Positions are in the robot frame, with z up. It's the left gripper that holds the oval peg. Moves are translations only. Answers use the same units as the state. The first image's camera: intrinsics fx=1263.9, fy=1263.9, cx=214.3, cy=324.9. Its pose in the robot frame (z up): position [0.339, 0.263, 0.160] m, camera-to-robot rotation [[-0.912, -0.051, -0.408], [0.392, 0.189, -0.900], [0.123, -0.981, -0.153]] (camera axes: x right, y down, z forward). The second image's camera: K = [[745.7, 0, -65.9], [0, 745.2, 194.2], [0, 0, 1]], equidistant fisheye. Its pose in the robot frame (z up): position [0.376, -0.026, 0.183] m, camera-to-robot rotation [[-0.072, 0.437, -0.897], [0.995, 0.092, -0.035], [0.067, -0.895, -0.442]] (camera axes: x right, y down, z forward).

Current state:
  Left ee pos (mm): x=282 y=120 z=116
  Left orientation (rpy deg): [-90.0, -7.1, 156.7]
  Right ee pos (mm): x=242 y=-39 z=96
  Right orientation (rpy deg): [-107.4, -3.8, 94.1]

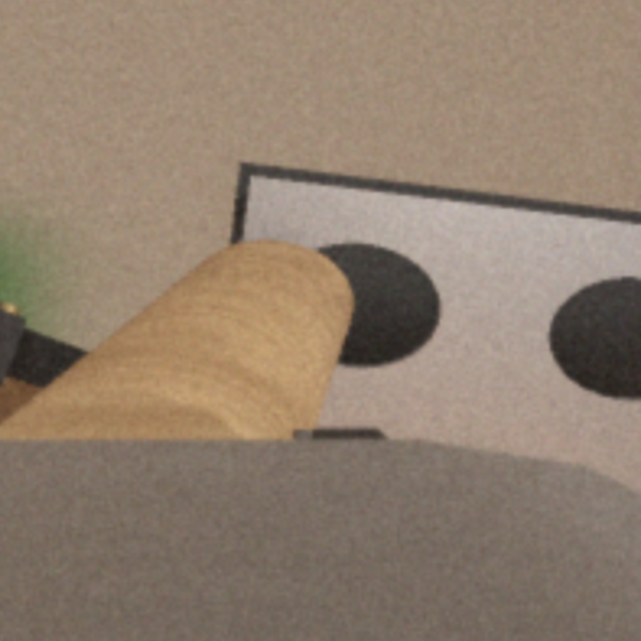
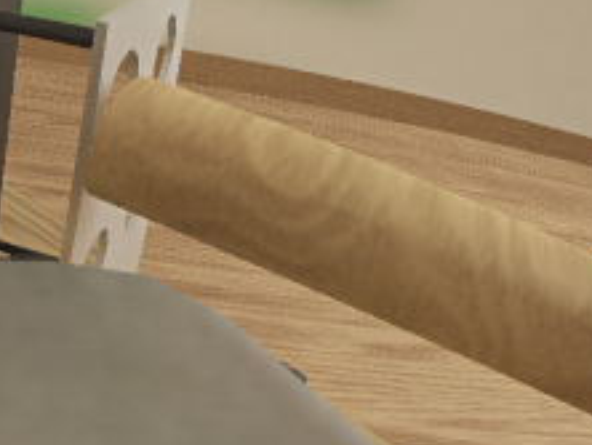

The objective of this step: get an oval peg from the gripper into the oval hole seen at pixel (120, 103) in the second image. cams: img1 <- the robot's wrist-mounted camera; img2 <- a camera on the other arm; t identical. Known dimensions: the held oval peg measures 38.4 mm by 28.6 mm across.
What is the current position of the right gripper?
x=242 y=-39 z=96
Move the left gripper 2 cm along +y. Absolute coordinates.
x=282 y=140 z=116
